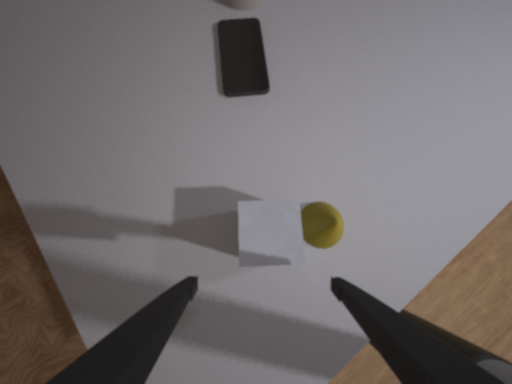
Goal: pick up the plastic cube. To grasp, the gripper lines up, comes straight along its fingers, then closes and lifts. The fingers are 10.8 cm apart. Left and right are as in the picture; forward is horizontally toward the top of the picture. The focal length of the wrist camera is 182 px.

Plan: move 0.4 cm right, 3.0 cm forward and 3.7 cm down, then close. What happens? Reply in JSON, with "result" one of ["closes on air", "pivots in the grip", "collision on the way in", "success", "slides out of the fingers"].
{"result": "success"}
